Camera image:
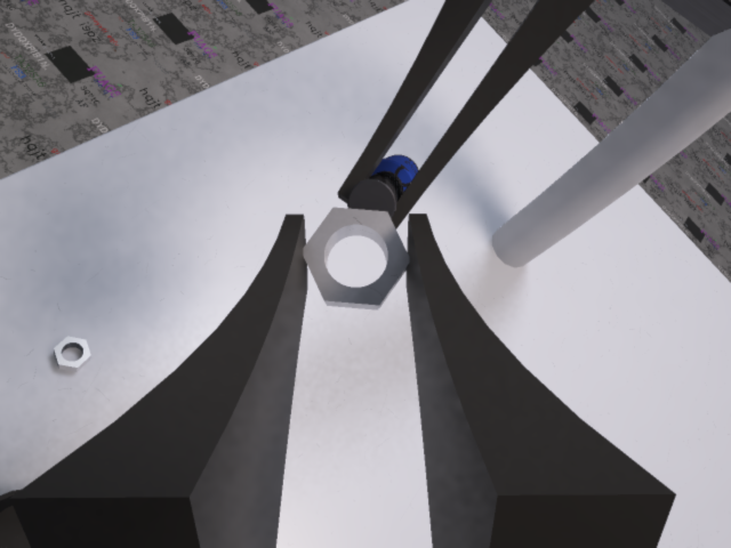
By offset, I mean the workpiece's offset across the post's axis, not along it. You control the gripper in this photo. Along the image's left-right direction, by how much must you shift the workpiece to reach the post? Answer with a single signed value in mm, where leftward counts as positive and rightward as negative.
-1.8 mm
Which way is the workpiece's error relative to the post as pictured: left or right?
Left
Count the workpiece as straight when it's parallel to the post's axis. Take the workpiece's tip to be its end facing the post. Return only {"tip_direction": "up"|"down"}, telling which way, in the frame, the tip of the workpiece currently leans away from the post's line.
{"tip_direction": "down"}
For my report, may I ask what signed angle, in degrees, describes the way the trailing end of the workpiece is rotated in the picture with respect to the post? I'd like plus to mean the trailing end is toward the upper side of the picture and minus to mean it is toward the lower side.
+21.4°
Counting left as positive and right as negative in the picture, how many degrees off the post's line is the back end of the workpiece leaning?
-5.8°
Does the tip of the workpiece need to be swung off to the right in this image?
Yes.
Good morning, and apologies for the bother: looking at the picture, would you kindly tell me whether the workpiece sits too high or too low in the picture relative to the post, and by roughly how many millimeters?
Too low, by 11.7 mm
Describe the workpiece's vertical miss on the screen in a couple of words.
Too far down
